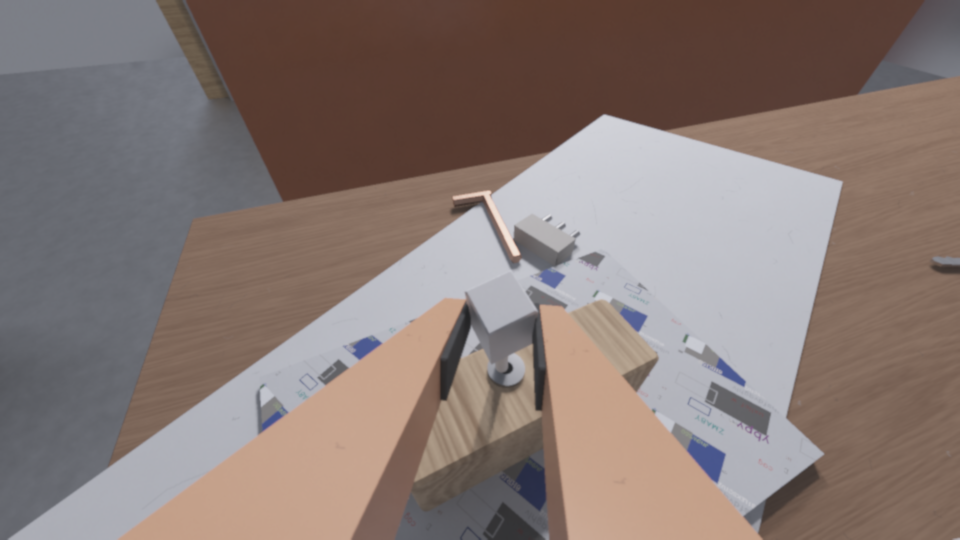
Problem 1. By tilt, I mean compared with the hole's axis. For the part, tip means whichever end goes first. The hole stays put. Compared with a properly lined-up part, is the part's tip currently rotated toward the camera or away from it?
The tip is rotated 13° away from the camera.
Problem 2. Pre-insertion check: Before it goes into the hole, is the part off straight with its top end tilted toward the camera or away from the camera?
Its top end is tilted 13° toward the camera.
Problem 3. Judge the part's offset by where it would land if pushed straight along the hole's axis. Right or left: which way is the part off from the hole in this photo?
It's off to the left.
